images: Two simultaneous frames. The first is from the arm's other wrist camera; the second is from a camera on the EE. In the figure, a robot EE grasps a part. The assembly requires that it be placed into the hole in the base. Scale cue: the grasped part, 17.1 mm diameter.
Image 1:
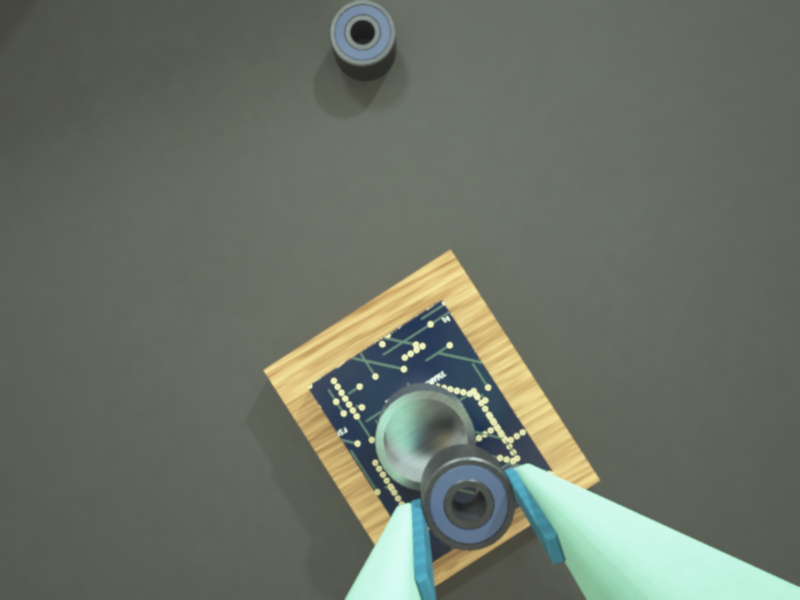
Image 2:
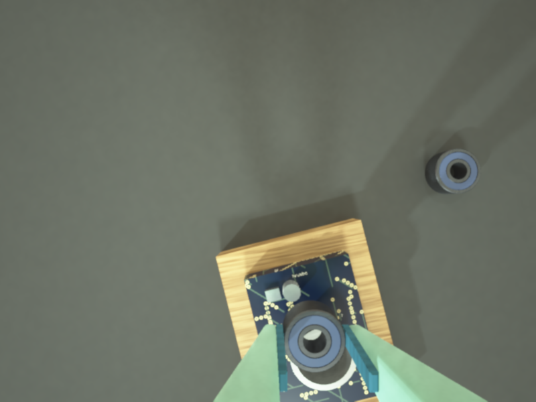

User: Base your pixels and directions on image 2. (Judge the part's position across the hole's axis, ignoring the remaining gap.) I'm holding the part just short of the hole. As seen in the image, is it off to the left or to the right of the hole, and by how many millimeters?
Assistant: To the left, 1.0 mm
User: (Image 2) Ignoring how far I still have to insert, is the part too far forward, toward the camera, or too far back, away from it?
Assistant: It's too far forward.
